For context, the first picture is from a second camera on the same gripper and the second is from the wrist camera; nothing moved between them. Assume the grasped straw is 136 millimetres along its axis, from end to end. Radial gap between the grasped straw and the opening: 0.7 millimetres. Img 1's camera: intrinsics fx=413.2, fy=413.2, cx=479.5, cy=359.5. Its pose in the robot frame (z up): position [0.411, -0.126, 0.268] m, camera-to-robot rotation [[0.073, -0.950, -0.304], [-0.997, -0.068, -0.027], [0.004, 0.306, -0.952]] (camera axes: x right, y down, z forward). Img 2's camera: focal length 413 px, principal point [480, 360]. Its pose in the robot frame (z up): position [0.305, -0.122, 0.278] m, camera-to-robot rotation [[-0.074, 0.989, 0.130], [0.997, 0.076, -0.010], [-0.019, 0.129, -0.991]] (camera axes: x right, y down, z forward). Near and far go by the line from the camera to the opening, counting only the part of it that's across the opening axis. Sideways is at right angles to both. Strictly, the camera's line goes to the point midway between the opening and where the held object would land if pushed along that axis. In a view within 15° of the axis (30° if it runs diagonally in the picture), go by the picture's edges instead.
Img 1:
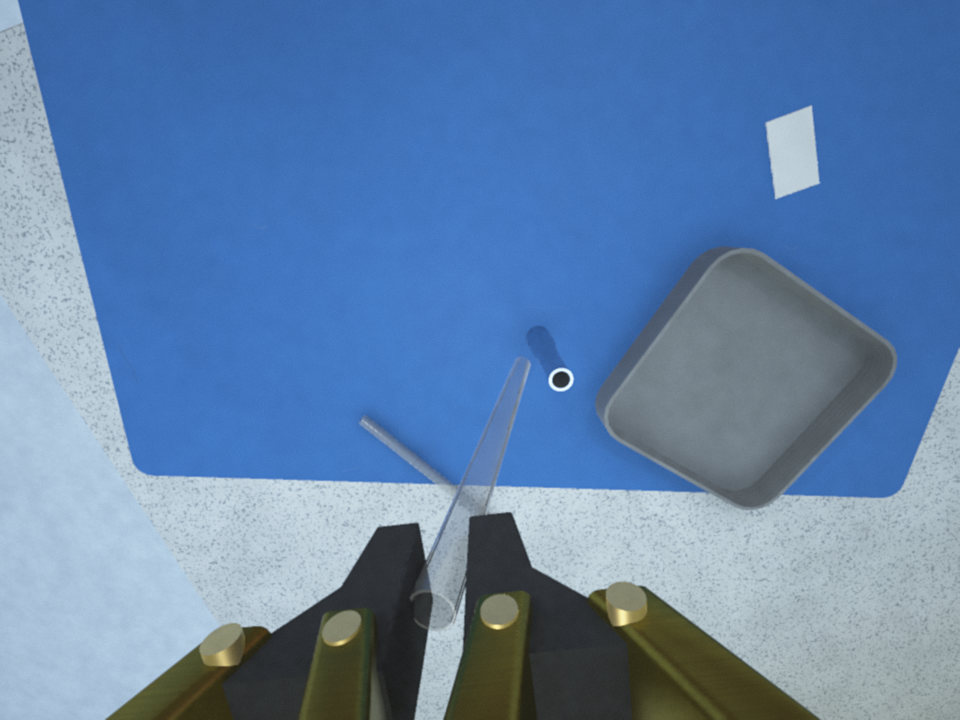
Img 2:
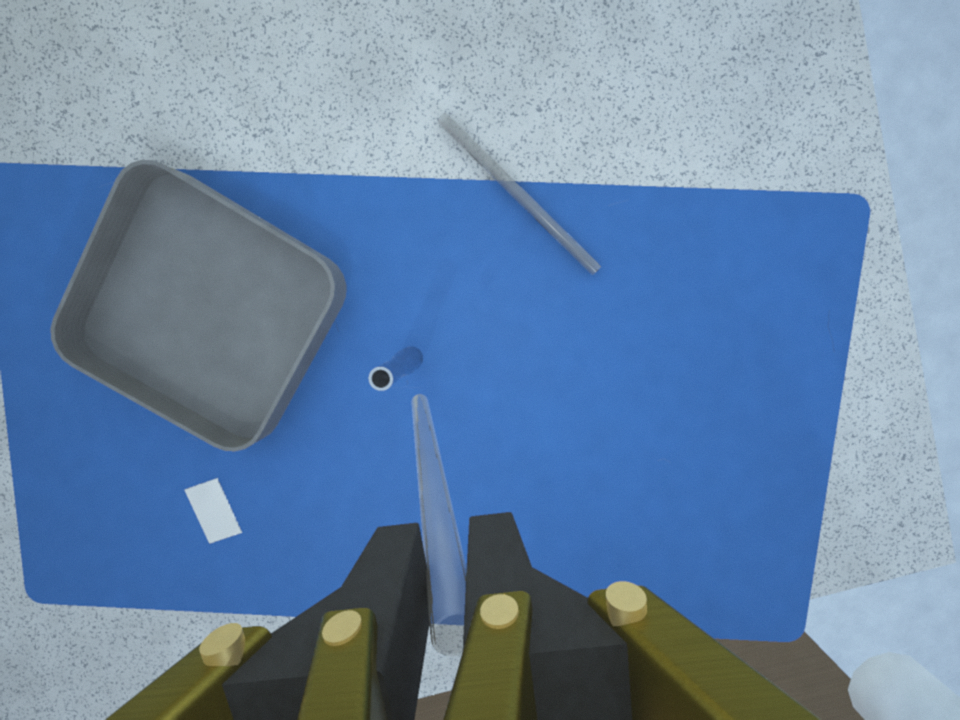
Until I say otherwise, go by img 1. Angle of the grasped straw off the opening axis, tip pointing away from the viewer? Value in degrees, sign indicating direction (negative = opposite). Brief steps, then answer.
Tip at [522, 364]
50 mm back along its center line: [507, 403]
If it were straight, that would be at [536, 410]
The difference has a component of 15.6 px toward the viewer
At about 2.65 px/mm, that's 15.6 / 2.65 = 5.9 mm
Its rear end leans asin(5.9 / 50) = 7° that way, so its tip points away from the viewer
Final answer: +7
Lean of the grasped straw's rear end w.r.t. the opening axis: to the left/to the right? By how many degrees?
10° left
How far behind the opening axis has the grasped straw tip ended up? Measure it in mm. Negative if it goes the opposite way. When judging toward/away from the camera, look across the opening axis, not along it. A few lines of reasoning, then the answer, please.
Img 1: tip at [522, 364], opening at [561, 379]
Img 2: tip at [419, 402], opening at [380, 378]
Let g be the gap along the axis, d the offset away from img 1's camera, and s the offset to the right in img 1
s ≈ -13.9 mm
In img 1 it looks -14.5 mm out along the axis: 0.4 g + 0.91 d + 0.08 s = -14.5
In img 2 it looks 19.4 mm across the axis (down is positive): -0.99 d - 0.16 s = 19.4
Solving: g = 6.0 mm, d = -17.3 mm
Final answer: -17.3
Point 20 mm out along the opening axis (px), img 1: [569, 395]
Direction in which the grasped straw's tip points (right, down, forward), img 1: [0.20, -0.26, 0.94]
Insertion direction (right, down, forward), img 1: [0.00, -0.31, 0.95]
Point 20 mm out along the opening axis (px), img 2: [368, 386]
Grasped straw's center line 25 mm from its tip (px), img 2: [422, 417]
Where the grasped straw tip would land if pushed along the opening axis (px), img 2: [421, 399]
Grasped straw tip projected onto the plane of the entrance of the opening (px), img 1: [520, 360]
